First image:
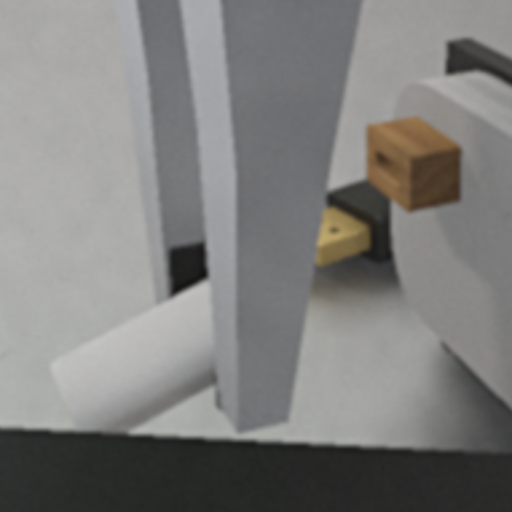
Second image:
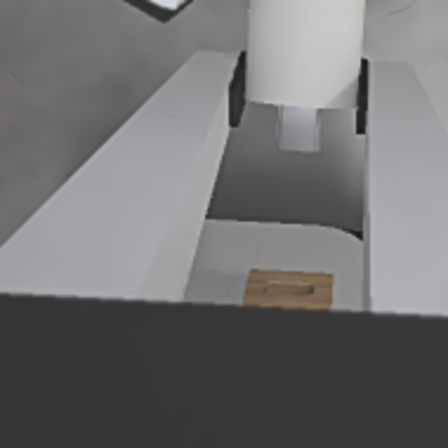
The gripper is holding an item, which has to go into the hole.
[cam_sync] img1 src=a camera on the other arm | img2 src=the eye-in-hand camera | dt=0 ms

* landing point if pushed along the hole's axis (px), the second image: (295, 230)
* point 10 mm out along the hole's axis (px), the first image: (321, 180)
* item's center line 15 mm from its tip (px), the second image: (303, 59)
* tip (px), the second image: (297, 150)

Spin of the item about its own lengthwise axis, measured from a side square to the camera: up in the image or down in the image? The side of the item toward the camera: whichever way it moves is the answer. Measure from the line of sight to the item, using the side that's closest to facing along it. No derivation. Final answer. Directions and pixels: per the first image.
down
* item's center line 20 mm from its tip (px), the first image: (151, 362)
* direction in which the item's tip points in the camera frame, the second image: [-0.08, 0.99, 0.15]

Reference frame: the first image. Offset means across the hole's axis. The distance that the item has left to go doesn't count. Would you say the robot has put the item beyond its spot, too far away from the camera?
Yes

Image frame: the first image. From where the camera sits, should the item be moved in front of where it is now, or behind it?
in front
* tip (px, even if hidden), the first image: (282, 291)
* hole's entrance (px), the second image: (289, 288)
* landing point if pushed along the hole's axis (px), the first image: (388, 267)
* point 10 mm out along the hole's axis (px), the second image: (290, 236)
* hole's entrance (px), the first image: (387, 167)

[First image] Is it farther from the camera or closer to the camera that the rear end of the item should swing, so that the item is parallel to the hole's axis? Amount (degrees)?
10 degrees closer

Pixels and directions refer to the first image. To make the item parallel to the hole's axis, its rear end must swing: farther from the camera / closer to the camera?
closer

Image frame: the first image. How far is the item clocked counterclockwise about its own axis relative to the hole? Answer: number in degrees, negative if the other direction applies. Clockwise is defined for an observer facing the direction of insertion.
0

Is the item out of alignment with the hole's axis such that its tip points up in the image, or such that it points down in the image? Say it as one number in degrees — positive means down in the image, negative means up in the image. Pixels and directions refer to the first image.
-16
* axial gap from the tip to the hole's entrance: 16.3 mm

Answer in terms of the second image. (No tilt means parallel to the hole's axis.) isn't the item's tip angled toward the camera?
yes
